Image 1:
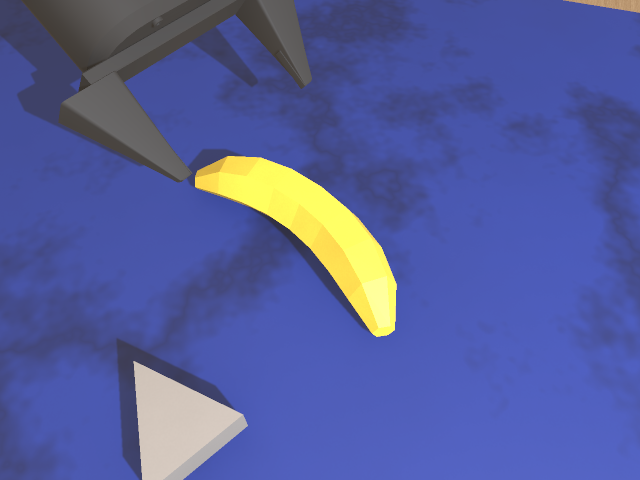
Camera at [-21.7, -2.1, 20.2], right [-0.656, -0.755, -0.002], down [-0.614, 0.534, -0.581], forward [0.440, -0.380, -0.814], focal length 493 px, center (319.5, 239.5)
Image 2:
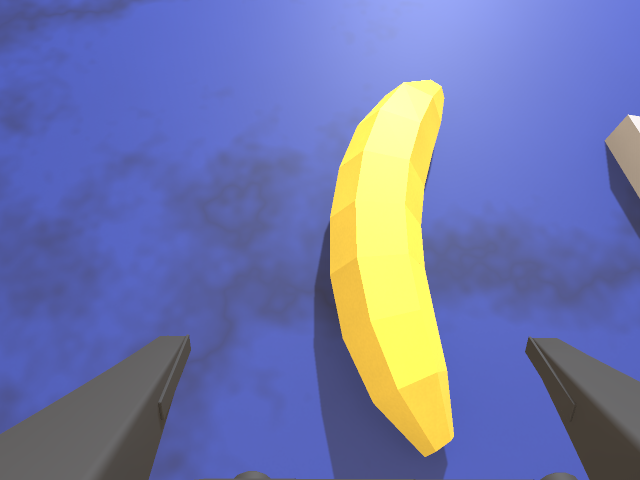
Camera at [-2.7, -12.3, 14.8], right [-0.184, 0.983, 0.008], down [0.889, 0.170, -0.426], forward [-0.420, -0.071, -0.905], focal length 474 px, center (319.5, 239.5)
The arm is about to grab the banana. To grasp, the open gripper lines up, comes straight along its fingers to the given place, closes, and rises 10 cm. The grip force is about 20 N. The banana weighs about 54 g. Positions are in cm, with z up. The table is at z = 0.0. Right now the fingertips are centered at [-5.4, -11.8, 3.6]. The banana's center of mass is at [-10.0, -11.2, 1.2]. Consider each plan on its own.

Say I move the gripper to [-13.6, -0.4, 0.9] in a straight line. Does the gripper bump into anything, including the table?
Yes.

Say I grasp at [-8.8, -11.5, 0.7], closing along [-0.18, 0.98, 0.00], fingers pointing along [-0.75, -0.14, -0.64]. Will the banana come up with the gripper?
Yes

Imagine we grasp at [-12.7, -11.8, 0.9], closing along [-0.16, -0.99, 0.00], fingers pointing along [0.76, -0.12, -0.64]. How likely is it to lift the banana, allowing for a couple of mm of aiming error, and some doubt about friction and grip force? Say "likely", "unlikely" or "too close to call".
likely

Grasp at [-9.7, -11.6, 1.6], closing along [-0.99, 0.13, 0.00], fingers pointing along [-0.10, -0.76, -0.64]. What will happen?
A finger hits the banana on the way in.

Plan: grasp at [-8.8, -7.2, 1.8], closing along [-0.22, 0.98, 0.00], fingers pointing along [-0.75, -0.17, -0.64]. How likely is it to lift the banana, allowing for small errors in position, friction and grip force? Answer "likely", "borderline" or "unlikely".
unlikely

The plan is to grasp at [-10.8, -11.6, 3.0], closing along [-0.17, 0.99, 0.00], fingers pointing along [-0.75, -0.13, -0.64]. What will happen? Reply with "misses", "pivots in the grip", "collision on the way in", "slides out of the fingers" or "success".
misses

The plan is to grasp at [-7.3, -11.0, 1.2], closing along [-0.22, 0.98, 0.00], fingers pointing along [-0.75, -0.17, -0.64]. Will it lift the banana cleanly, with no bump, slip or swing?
Yes.

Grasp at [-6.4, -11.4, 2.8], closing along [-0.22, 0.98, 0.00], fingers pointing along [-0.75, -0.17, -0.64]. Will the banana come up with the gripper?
No

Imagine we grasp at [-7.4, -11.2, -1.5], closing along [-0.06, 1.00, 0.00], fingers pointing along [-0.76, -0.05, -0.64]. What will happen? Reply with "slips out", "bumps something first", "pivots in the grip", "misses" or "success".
bumps something first
